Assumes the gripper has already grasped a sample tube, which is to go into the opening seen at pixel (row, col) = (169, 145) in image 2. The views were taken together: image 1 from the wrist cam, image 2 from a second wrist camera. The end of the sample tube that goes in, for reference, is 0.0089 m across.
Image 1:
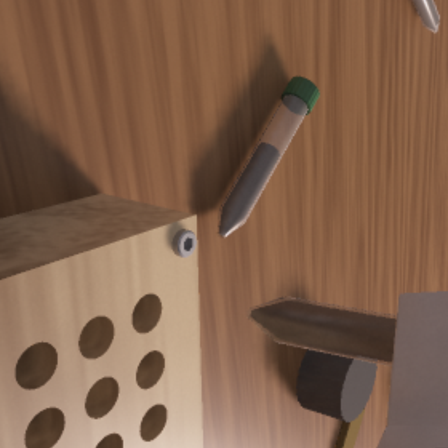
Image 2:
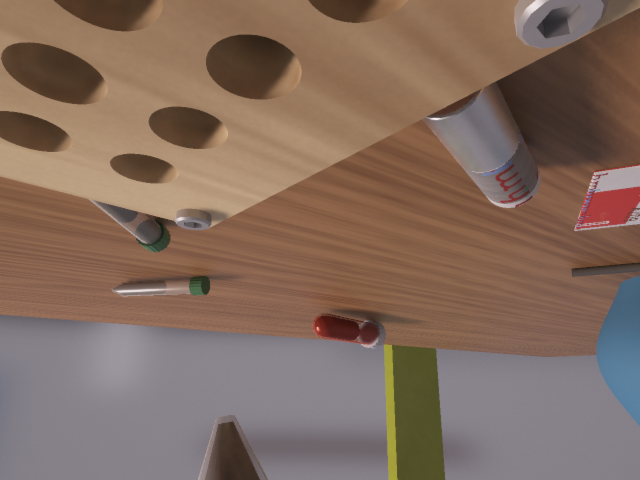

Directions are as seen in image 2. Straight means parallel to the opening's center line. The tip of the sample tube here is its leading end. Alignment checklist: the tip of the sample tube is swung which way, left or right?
left

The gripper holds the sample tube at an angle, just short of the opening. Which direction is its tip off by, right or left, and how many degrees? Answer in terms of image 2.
Left, 9 degrees

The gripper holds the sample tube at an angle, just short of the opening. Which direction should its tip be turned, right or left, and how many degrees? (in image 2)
Right, 9 degrees

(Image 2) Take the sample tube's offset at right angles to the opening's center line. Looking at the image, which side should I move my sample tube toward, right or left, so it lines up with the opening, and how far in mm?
Left, 14 mm
